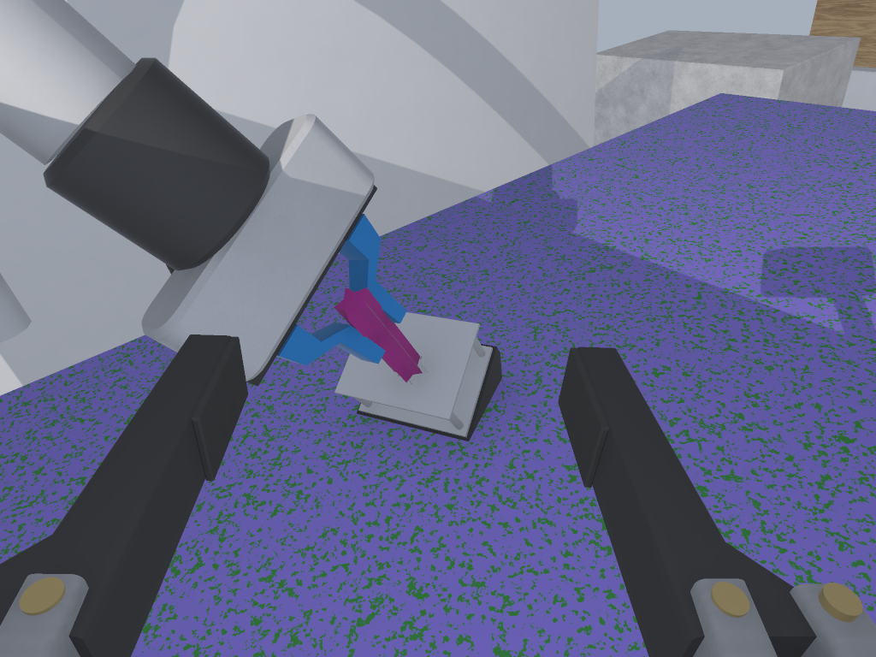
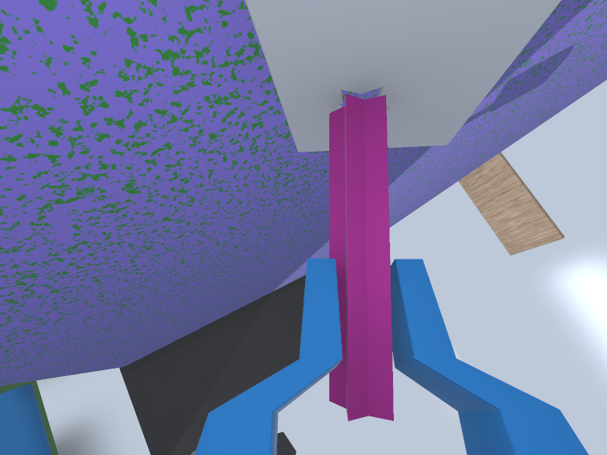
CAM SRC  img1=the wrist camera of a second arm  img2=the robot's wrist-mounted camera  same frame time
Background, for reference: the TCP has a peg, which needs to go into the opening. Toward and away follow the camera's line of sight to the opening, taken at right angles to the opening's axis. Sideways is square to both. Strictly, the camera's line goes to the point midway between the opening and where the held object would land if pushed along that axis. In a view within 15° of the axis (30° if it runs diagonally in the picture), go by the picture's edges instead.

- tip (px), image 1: [409, 367]
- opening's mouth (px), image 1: [412, 369]
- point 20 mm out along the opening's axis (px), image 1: [400, 355]
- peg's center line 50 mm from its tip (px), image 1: [378, 332]
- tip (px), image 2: [360, 109]
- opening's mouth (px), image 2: [360, 105]
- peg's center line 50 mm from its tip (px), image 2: [362, 279]
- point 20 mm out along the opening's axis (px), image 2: [361, 167]
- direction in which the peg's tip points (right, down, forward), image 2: [0.01, -0.99, 0.12]
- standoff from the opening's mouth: 2.1 mm
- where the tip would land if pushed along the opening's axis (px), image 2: [360, 102]
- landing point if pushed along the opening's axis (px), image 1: [410, 369]
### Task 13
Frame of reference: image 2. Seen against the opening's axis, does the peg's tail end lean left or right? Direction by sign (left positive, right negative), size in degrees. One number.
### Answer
0.7
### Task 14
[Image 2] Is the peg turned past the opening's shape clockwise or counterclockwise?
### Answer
clockwise
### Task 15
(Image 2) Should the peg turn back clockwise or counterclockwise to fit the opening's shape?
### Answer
counterclockwise
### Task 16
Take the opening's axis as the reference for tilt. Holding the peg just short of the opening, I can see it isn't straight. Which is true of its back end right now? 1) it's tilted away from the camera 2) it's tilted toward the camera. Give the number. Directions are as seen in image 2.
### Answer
1
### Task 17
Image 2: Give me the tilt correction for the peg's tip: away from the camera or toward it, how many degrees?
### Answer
Away from the camera, 2.5°
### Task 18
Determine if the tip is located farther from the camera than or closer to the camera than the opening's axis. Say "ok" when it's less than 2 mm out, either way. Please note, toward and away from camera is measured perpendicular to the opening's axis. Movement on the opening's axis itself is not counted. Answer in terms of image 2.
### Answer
ok
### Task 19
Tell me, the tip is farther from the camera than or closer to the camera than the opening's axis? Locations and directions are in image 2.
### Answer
closer
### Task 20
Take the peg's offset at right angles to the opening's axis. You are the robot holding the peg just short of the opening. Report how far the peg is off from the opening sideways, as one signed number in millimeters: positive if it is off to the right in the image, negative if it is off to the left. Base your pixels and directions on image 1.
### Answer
-0.8 mm
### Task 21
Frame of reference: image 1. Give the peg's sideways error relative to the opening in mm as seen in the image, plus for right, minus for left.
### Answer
-0.8 mm
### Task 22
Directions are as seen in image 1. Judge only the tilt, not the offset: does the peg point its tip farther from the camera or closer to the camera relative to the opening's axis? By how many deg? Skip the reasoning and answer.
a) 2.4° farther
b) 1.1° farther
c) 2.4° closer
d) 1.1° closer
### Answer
a
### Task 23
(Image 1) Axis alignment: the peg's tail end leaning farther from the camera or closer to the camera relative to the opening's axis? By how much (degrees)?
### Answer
closer, 2.4°
